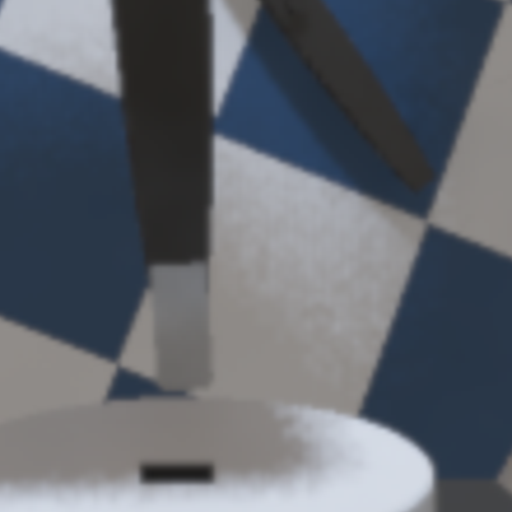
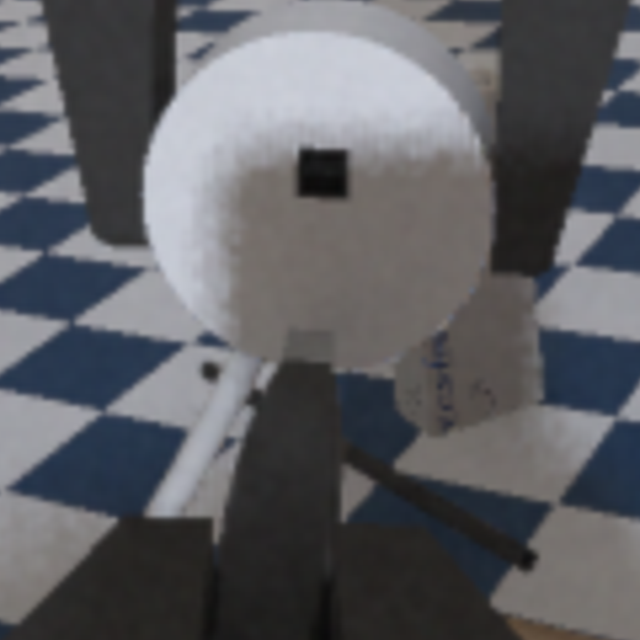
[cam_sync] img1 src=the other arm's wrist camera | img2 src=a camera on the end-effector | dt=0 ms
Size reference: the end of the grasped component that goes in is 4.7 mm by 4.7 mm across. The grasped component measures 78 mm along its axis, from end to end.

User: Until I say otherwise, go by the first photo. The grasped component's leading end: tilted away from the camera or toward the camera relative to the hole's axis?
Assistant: Away
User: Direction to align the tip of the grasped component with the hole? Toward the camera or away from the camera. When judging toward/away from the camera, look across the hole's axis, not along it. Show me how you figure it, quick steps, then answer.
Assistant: The first photo: leading end at (185, 382), hole at (176, 473)
The second photo: leading end at (310, 349), hole at (323, 173)
Let g be the gap along the axis, d the offset away from the first photo's camera, and s the offset to the right in the first photo
s ≈ 0.7 mm
In the first photo it looks 7.1 mm out along the axis: 0.96 g + 0.28 d = 7.1
In the second photo it looks 17.2 mm out along the axis: 0.34 g + 0.9 d + 0.27 s = 17.2
Solving: g = 2.1 mm, d = 18.1 mm
Final answer: Toward
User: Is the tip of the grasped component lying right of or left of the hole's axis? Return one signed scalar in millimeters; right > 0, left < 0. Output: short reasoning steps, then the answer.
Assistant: Leading end at (185, 382), hole at (176, 473)
Gap along the axis ≈ 2.1 mm
Pushed straight in, it lands at (185, 407)
Its miss has a component of 8.9 px right
Scale that way ≈ 12.76 px/mm
Offset = 8.9 / 12.76 = 0.7 mm
Final answer: 0.7
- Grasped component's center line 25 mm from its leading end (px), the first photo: (167, 87)
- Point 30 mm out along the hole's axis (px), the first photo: (177, 54)
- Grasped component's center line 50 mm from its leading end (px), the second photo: (277, 571)
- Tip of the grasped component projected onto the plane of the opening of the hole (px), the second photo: (312, 341)
